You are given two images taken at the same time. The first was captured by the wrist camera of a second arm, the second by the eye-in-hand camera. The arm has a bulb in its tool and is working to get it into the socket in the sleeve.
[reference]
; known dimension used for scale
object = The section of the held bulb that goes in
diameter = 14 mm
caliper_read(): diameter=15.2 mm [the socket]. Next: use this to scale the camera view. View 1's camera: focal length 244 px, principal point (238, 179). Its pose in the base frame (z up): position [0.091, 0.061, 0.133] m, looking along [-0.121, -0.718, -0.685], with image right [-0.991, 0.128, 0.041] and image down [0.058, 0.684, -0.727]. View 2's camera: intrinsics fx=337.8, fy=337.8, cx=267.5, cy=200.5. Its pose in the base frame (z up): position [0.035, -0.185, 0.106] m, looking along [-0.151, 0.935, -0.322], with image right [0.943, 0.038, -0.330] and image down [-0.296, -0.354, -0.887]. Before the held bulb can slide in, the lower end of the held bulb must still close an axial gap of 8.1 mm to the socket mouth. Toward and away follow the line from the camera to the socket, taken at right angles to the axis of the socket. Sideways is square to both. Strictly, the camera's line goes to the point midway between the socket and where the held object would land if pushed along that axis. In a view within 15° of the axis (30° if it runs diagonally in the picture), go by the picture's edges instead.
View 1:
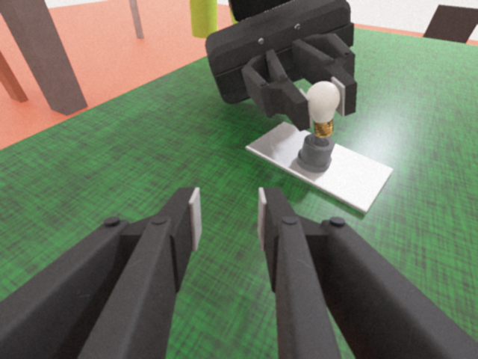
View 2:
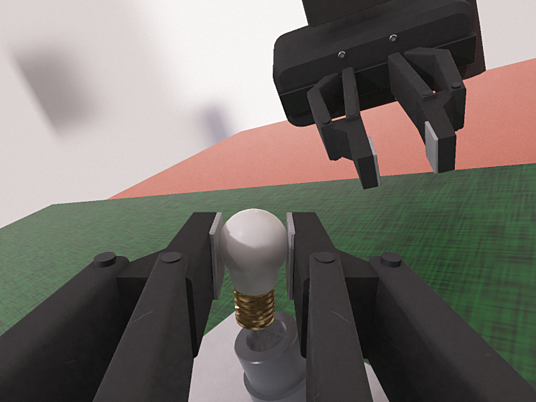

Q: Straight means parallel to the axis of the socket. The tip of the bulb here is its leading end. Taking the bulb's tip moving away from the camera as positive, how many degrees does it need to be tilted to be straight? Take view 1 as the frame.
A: -11°
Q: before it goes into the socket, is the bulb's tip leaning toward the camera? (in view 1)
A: no
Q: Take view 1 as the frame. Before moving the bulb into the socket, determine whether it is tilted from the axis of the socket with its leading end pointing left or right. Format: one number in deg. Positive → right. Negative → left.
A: 16
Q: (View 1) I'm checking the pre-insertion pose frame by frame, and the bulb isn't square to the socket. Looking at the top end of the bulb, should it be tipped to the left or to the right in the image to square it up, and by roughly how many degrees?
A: To the right, about 16°
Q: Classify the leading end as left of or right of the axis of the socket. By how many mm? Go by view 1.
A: Right, 1 mm
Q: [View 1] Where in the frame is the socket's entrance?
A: (319, 141)
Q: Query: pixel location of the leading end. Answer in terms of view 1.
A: (323, 132)
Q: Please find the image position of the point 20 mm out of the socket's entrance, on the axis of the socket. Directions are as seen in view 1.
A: (326, 118)
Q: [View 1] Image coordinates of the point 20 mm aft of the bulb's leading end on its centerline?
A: (322, 110)
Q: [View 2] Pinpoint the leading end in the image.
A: (255, 317)
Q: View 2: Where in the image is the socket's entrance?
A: (265, 334)
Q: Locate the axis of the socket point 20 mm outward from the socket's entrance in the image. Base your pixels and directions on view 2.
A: (246, 289)
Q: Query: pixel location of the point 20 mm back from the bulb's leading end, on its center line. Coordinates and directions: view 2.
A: (254, 267)
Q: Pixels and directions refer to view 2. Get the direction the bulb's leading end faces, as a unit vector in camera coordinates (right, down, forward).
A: [0.00, 0.94, 0.33]
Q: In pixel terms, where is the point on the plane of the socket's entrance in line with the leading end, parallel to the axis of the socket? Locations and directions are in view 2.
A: (262, 335)
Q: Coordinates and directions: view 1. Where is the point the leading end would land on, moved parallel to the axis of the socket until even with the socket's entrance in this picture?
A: (321, 141)
